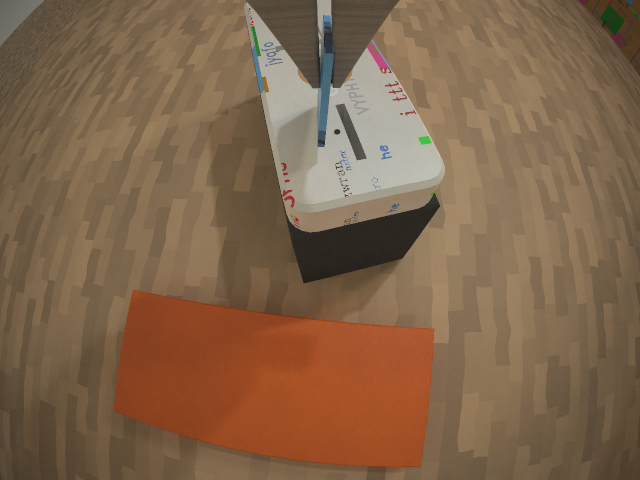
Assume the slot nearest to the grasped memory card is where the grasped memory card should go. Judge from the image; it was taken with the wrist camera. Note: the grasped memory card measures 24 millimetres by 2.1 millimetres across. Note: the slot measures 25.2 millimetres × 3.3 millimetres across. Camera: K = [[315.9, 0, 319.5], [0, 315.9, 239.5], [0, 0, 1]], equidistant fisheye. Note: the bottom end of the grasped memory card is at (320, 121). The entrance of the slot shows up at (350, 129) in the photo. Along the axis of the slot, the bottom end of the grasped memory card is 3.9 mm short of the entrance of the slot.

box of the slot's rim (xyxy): [335, 103, 366, 160]
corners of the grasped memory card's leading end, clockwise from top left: (317, 98), (323, 99), (324, 147), (317, 147)
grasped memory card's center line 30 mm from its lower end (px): (327, 38)
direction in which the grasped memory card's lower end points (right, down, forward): [-0.06, 0.45, 0.89]
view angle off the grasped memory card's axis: 48.7 degrees
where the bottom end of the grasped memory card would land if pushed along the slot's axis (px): (320, 129)

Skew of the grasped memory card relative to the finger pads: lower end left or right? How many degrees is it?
left, 5.1 degrees

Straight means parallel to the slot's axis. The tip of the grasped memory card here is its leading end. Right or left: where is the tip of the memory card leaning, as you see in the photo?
left

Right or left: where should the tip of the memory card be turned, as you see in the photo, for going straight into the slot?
right

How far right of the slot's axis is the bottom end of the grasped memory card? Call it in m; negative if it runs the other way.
-0.010

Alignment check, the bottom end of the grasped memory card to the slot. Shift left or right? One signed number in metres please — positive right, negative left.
0.010

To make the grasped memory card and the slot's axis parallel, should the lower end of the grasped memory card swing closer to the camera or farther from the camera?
farther

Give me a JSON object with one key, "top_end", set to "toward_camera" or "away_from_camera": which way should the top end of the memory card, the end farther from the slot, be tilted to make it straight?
{"top_end": "toward_camera"}

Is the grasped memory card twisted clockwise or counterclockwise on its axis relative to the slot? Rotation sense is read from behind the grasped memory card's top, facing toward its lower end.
clockwise

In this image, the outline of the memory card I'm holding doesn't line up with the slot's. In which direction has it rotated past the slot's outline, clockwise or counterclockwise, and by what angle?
Clockwise, 13.7°.
